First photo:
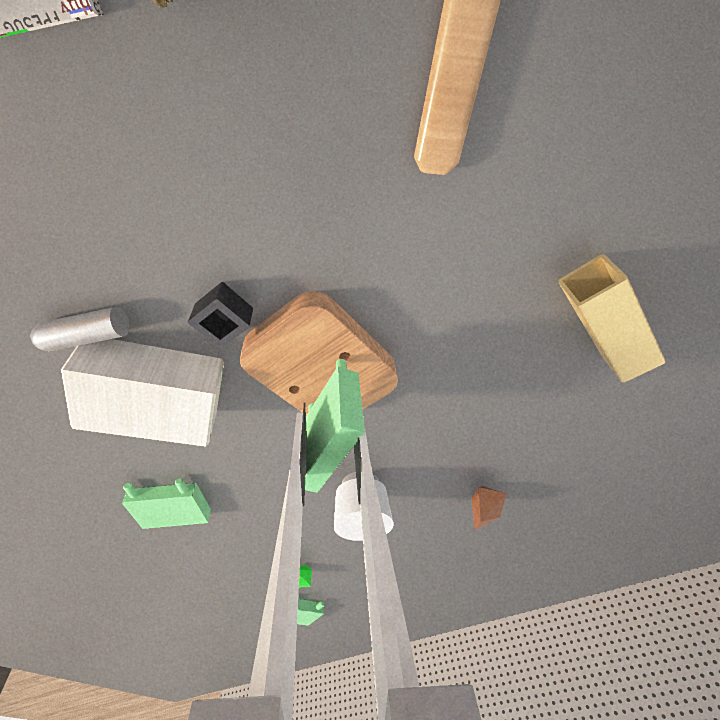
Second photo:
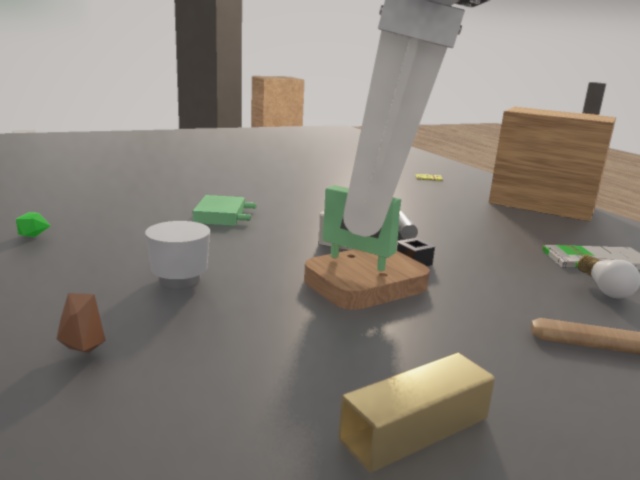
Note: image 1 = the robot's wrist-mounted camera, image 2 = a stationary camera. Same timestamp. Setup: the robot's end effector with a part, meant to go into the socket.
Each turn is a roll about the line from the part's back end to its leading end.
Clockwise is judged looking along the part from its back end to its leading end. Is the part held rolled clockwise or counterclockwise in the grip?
Clockwise
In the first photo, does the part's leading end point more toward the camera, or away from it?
Away
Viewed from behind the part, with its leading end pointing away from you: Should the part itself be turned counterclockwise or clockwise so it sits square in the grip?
Counterclockwise
